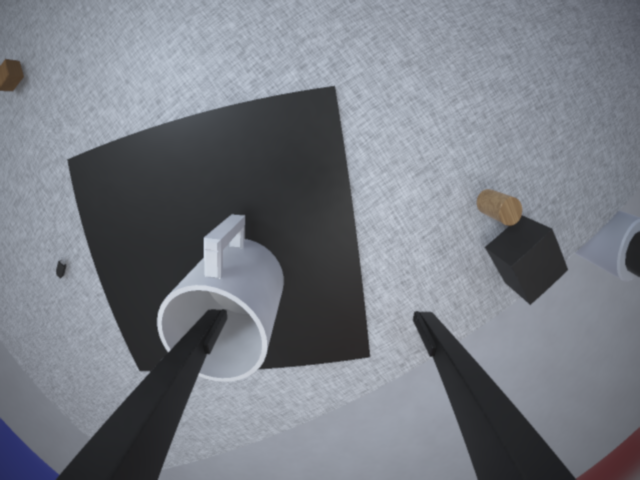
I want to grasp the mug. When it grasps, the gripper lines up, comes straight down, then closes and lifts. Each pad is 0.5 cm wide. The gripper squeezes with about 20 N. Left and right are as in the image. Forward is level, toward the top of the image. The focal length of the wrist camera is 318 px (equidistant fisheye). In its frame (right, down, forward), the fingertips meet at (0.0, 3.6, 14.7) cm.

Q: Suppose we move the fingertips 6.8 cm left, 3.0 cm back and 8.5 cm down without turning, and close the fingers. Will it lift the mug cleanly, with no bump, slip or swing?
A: No

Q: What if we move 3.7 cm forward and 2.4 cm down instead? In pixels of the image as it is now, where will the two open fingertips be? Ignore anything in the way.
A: (232, 227) and (408, 228)

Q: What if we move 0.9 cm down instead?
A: (231, 305) and (408, 307)

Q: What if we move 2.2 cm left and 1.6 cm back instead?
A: (191, 337) and (366, 344)

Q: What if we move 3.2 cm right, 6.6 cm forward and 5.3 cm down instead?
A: (297, 165) and (448, 171)

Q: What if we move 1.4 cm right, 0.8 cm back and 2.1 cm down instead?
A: (263, 307) and (425, 307)

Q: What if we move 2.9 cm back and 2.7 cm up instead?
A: (221, 395) and (417, 397)

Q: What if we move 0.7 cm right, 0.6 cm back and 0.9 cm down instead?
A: (246, 315) and (420, 316)

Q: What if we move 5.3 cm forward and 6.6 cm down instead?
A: (249, 184) and (392, 186)
